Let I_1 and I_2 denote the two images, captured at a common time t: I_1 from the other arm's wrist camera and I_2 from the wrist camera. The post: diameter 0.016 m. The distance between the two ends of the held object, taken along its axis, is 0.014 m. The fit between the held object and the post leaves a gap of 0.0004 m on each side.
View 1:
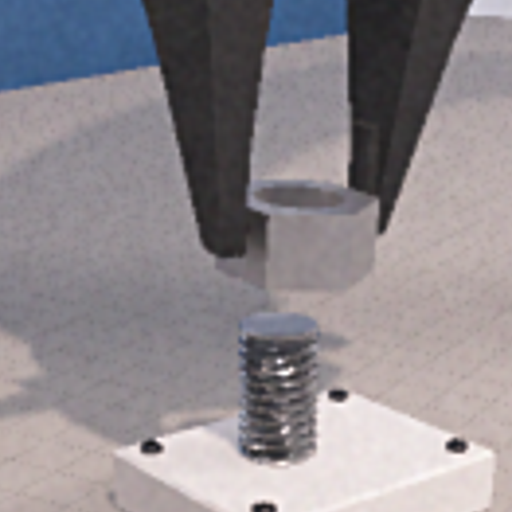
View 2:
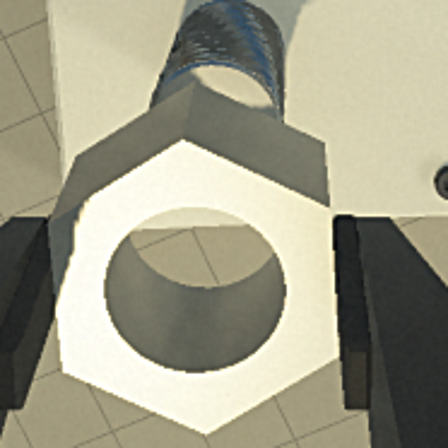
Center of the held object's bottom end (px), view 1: (295, 270)
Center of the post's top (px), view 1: (279, 322)
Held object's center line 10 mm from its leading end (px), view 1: (298, 216)
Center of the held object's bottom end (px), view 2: (205, 214)
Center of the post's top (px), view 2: (214, 126)
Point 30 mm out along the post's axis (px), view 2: (186, 264)
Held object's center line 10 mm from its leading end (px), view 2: (197, 268)
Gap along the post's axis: 11.2 mm
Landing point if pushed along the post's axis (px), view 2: (214, 167)
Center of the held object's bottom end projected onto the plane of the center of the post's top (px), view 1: (294, 329)
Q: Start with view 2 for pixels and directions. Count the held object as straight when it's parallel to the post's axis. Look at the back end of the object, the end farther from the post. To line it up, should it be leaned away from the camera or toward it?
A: Toward it
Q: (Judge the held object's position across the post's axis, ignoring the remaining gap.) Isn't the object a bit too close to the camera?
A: No
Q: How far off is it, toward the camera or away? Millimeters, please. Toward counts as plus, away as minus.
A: -4.8 mm
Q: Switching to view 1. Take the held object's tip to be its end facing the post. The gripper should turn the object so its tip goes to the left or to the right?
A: So the tip goes to the right.
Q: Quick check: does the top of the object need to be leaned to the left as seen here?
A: Yes.
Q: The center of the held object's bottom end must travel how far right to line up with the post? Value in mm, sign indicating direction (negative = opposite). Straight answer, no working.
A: -2.8
